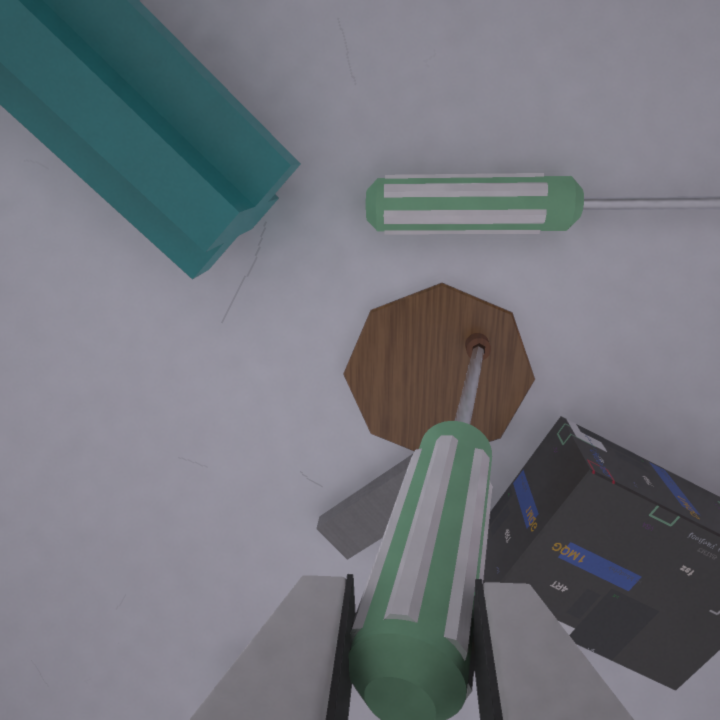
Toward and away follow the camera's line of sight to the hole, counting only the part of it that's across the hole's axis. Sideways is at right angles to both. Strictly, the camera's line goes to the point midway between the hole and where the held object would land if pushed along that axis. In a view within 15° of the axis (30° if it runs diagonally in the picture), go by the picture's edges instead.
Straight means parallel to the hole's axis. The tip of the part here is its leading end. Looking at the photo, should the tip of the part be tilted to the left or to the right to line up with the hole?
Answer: To the left.
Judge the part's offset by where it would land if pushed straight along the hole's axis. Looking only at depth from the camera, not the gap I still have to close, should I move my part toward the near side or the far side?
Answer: Toward the far side.
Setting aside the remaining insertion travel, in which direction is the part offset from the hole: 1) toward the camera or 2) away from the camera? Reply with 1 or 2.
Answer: 1
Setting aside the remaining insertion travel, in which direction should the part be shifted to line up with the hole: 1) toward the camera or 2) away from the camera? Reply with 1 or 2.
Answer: 2
